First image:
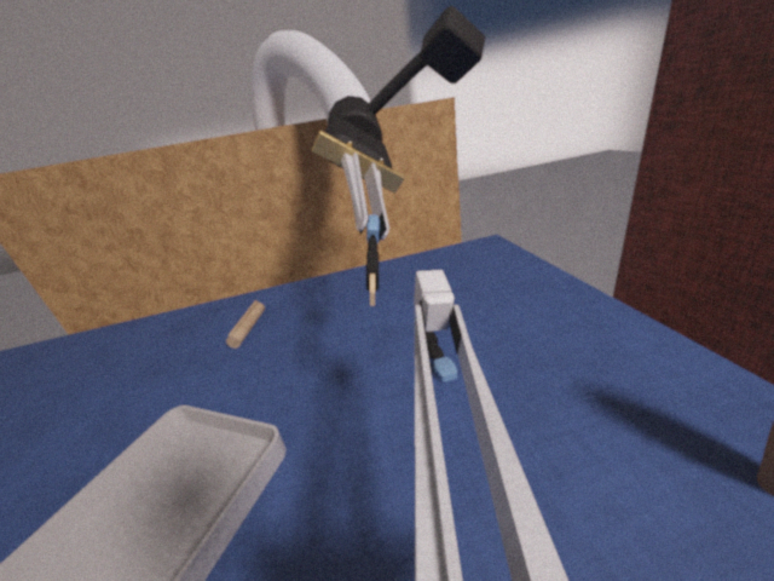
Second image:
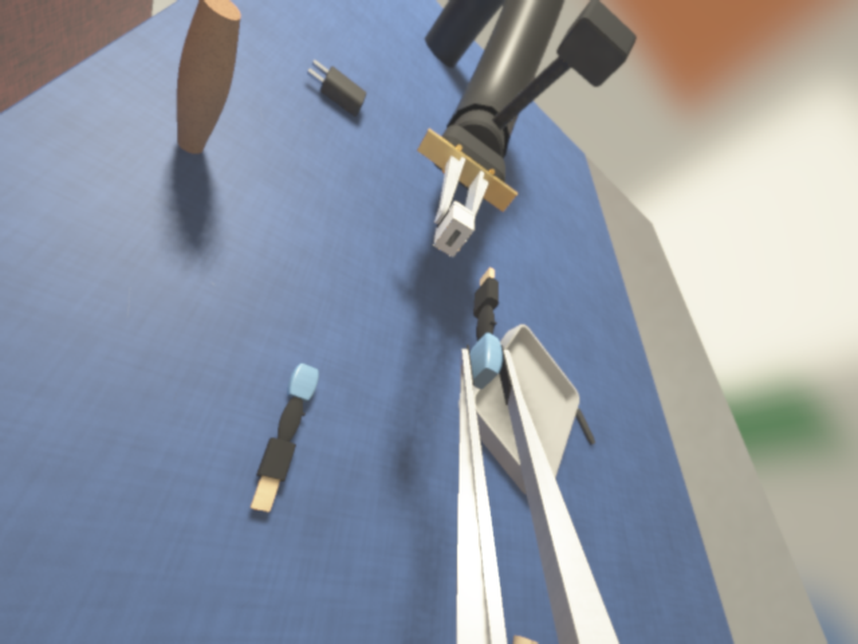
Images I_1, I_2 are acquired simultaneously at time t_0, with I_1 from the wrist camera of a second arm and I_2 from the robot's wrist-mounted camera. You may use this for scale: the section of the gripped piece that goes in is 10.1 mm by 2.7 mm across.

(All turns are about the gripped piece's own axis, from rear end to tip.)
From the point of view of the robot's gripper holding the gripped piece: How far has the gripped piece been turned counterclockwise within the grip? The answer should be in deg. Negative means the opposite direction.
-29

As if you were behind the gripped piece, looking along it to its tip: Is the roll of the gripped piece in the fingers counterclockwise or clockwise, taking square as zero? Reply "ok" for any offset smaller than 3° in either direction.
clockwise

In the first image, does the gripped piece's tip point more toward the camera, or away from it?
toward

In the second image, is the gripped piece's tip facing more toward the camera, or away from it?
away
